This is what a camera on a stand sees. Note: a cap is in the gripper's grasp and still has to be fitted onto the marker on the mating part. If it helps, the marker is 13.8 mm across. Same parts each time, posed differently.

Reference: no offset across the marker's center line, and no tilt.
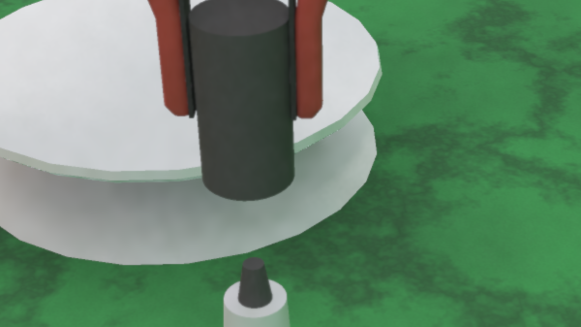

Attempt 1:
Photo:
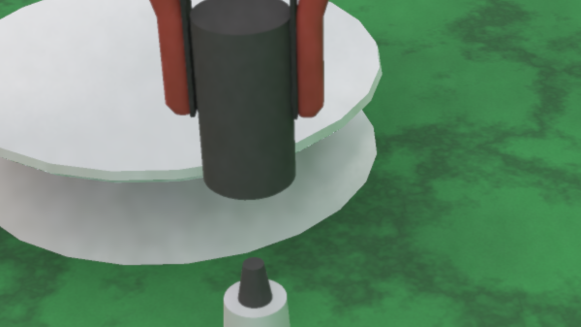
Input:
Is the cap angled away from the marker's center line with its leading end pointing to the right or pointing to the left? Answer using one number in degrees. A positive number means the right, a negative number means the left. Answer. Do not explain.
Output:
0
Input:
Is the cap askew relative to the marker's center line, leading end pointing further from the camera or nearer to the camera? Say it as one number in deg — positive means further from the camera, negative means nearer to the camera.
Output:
0
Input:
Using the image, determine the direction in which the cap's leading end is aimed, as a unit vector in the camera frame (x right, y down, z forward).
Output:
[0.00, 0.82, 0.58]

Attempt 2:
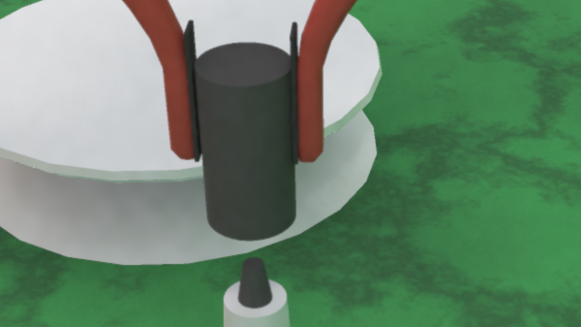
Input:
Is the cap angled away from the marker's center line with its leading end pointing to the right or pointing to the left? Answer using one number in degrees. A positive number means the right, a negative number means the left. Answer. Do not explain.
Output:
0
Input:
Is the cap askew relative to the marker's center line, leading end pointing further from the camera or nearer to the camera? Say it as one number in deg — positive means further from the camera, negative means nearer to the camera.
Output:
0
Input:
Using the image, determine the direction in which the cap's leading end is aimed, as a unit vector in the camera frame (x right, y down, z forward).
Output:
[0.00, 0.82, 0.57]

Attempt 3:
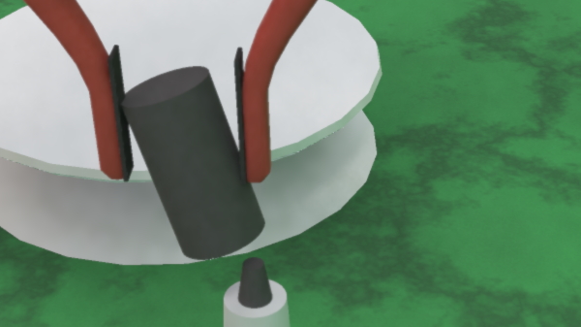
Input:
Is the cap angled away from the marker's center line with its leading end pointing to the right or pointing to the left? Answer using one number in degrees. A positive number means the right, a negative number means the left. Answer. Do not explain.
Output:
16
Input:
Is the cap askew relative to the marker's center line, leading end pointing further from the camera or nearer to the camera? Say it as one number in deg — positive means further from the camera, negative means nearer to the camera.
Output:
-10
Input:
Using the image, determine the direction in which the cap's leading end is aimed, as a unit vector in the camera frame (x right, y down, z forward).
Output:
[0.29, 0.85, 0.44]

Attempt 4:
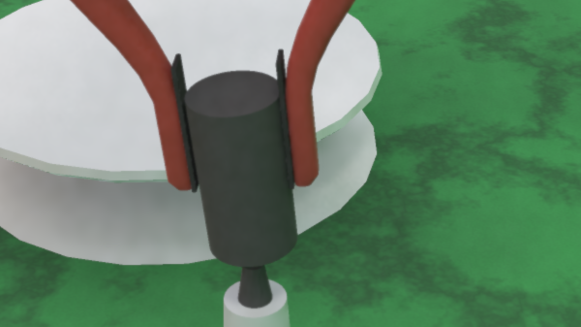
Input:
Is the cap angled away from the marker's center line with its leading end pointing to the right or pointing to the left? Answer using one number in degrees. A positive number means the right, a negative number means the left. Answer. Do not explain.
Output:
4
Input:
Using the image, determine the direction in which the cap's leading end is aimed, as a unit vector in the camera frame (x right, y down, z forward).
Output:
[0.07, 0.81, 0.58]

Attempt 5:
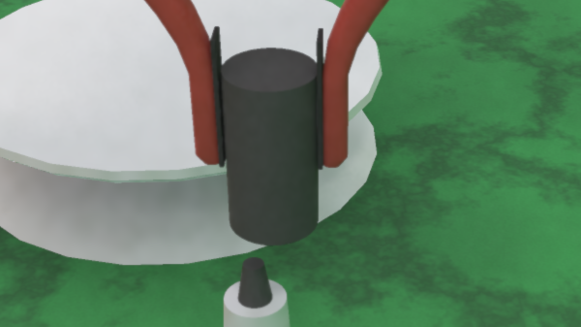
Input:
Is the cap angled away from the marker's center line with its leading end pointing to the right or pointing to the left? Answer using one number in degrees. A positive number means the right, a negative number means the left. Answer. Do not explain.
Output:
-1
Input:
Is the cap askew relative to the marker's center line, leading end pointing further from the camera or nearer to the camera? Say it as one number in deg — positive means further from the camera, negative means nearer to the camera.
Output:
0
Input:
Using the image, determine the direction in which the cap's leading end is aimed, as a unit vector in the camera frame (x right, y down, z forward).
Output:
[-0.01, 0.82, 0.57]

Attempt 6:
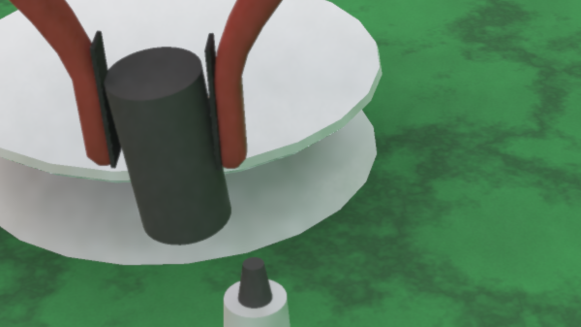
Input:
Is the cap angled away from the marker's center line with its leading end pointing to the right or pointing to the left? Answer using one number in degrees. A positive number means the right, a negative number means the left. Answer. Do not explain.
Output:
6
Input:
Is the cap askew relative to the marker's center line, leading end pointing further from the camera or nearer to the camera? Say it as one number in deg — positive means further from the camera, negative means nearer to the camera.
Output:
4
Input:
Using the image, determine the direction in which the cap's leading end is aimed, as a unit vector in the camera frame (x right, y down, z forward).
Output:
[0.10, 0.76, 0.64]

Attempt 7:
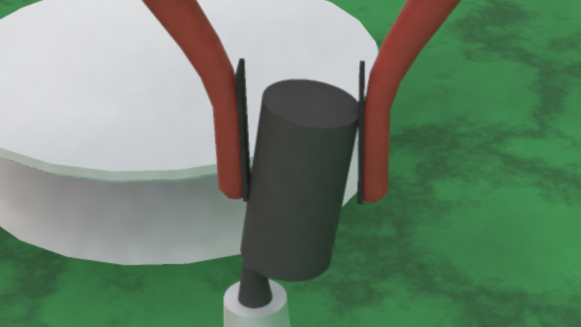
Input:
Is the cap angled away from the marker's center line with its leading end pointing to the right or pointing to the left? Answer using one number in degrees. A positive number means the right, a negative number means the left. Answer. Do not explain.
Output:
-10
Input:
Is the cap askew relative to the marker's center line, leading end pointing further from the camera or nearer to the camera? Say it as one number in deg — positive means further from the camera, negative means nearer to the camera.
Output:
0
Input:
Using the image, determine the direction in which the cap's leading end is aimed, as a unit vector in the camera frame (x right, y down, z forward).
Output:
[-0.16, 0.82, 0.55]
